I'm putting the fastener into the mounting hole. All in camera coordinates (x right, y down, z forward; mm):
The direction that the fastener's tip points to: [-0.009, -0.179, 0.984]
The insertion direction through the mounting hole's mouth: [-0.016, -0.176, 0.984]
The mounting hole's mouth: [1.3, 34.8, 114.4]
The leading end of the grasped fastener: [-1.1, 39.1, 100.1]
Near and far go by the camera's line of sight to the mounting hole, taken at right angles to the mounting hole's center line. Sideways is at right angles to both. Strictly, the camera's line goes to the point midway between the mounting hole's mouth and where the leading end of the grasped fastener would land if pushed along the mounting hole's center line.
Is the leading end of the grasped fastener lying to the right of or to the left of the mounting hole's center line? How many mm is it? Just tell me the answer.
3 mm left

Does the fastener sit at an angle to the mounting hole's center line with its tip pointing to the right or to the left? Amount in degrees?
0°

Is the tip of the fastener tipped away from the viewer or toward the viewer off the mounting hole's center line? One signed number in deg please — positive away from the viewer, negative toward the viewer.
0

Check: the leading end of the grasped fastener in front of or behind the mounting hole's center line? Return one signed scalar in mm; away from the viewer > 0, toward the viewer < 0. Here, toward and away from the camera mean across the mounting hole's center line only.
+2
